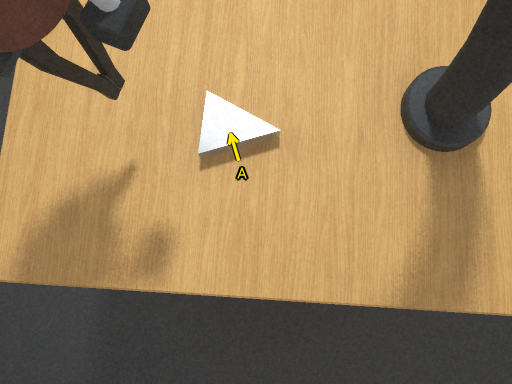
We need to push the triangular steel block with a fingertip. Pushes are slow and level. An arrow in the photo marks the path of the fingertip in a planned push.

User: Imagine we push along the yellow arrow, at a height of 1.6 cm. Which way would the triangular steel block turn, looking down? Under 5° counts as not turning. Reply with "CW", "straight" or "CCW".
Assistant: straight

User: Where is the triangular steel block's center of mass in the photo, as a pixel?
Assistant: (229, 128)
